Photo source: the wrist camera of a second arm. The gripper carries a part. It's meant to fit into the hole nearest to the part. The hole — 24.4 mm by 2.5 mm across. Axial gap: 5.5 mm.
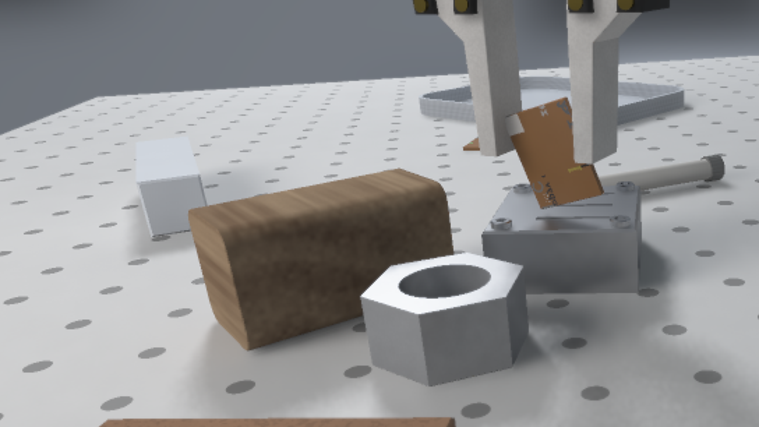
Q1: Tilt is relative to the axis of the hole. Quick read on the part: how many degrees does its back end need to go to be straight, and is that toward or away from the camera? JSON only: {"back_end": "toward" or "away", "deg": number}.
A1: {"back_end": "toward", "deg": 2}

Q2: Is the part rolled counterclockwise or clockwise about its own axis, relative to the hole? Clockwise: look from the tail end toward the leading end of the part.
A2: clockwise

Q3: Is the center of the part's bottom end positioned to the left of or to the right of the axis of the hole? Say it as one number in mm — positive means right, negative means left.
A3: 0.0

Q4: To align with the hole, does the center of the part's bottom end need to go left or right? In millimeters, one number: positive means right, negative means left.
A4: 0.0

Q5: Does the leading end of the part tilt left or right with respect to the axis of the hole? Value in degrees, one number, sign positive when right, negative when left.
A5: 19

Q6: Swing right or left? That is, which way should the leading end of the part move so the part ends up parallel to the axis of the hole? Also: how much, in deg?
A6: left, 19 degrees

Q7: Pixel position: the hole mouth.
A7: [573, 217]

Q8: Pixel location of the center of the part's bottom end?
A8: [572, 201]

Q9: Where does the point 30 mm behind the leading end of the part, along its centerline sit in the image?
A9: [536, 113]

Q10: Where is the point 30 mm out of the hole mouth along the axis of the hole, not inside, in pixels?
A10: [567, 125]

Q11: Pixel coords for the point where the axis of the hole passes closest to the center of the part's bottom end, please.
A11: [572, 201]

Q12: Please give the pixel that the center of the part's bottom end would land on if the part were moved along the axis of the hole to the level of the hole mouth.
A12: [573, 217]

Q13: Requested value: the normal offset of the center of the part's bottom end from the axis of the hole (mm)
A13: 0.2 mm
